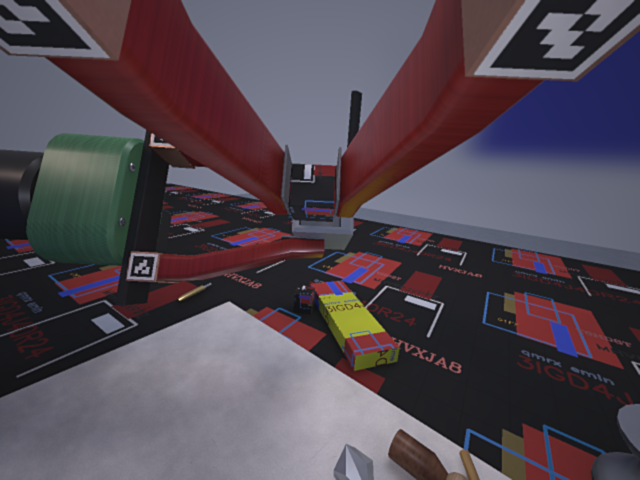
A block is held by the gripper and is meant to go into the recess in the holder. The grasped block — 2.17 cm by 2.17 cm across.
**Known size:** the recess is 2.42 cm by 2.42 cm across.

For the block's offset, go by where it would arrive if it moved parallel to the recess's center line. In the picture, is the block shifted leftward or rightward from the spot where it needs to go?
It's shifted leftward.
